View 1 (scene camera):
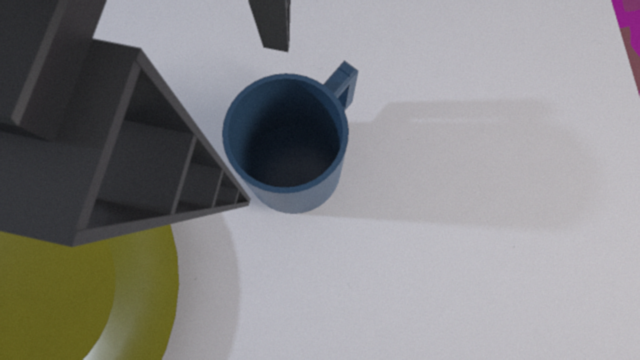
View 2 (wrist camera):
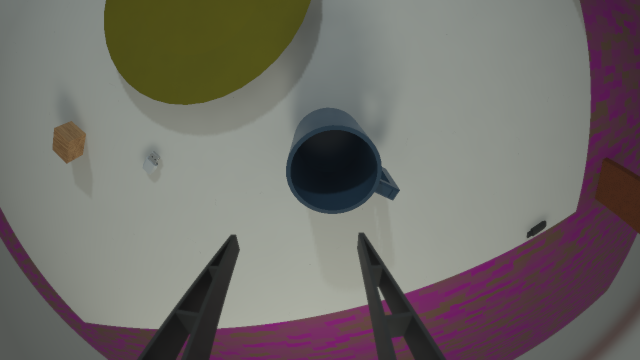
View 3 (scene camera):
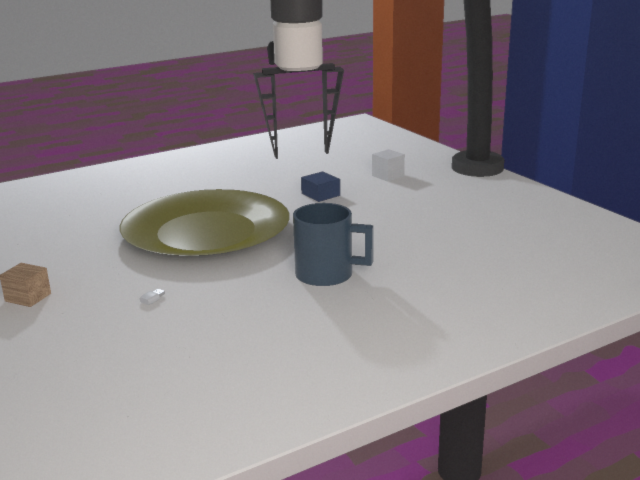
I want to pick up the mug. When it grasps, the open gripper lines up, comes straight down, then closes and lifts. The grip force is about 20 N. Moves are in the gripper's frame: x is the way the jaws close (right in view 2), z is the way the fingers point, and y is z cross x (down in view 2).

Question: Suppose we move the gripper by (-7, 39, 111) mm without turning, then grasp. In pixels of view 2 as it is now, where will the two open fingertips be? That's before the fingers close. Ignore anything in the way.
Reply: (267, 200) and (330, 199)

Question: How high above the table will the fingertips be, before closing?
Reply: 55 mm

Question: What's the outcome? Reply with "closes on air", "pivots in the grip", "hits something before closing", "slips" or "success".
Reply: hits something before closing

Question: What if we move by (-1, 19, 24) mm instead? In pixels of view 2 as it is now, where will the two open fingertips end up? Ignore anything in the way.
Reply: (251, 242) and (348, 240)

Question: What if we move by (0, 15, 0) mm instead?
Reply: (243, 263) and (355, 262)

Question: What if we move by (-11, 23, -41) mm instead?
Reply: (207, 333) and (340, 339)

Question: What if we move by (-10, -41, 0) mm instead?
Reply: (201, 166) and (339, 162)

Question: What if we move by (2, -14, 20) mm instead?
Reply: (246, 198) and (357, 196)

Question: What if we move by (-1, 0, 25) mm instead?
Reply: (246, 215) and (349, 213)

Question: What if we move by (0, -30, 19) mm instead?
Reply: (237, 171) and (355, 168)
